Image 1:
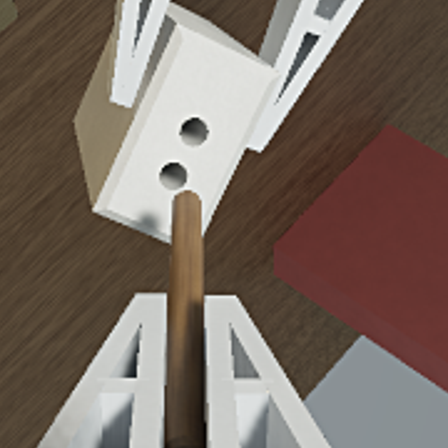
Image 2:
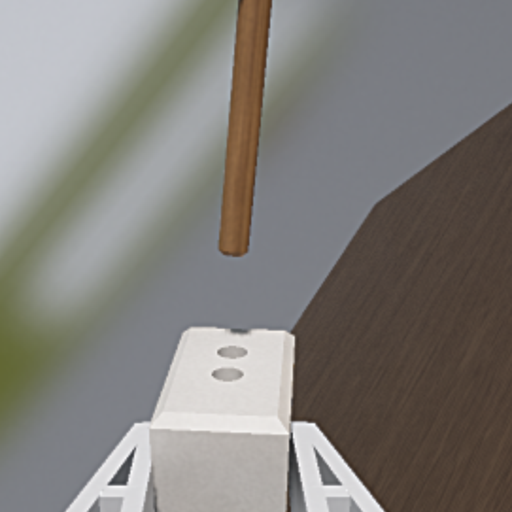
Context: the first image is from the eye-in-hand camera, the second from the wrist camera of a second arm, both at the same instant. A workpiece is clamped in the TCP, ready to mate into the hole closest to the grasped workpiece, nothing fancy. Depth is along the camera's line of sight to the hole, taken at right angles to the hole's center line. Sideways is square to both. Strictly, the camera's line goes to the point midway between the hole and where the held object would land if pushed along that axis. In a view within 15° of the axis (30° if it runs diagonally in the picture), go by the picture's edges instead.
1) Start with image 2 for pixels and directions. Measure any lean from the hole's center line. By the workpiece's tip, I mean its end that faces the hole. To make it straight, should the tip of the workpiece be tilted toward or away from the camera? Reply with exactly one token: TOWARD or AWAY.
AWAY

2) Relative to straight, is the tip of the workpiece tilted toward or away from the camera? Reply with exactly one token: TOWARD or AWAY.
TOWARD

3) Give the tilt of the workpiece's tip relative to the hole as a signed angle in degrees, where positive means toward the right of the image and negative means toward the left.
-5°

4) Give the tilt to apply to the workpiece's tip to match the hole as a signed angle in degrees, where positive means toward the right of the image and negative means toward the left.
+5°
